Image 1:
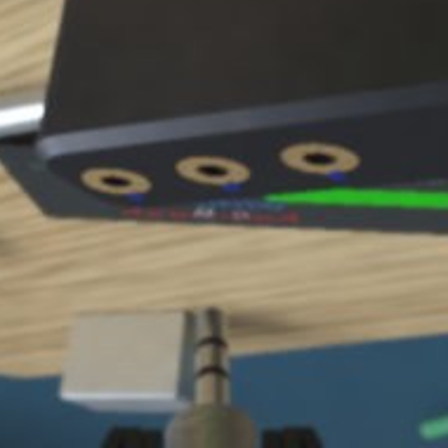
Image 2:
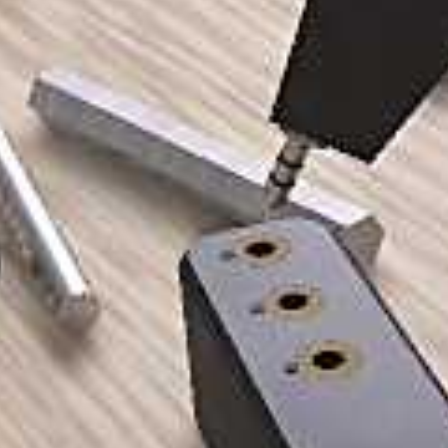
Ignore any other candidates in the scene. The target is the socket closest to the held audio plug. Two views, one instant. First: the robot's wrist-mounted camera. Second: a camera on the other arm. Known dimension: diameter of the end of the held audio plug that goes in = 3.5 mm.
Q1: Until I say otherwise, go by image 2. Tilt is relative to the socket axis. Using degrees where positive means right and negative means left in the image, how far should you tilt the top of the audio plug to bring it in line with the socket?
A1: -23°

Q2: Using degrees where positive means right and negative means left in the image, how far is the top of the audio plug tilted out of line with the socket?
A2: 23°

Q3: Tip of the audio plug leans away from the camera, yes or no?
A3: Yes

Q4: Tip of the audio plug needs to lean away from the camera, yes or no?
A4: No

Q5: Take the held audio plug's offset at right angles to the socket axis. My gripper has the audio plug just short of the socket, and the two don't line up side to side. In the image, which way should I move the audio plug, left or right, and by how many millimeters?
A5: Right, 1.8 mm

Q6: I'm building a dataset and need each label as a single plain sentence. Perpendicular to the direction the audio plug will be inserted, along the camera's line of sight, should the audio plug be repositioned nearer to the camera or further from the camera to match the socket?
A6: It should be repositioned further from the camera.

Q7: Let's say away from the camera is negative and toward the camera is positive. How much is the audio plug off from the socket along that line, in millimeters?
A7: +1.0 mm
